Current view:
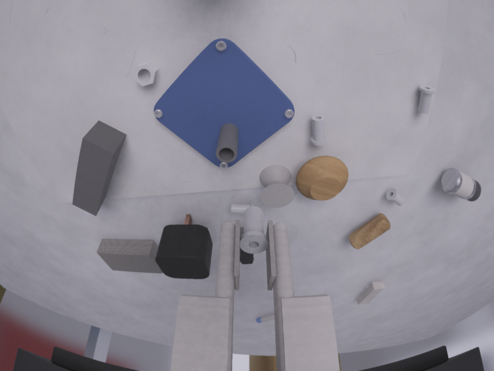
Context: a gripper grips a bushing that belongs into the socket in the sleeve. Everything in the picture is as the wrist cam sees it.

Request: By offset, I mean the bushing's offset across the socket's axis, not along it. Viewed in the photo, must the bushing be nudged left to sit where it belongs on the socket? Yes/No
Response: Yes

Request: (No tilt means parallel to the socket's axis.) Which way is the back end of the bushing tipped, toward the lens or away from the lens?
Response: Toward the lens
